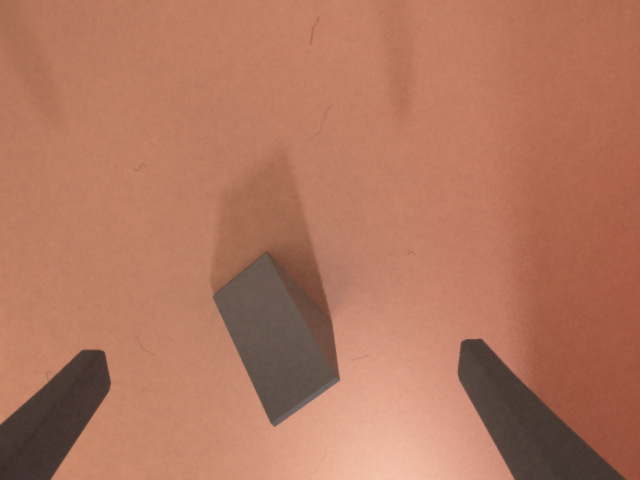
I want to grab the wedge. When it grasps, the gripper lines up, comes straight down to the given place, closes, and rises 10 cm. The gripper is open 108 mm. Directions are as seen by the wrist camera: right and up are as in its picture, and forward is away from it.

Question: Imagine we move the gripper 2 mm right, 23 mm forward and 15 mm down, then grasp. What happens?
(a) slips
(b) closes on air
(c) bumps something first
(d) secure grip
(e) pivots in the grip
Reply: a

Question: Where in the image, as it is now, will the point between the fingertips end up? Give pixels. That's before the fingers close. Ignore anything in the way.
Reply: (297, 384)
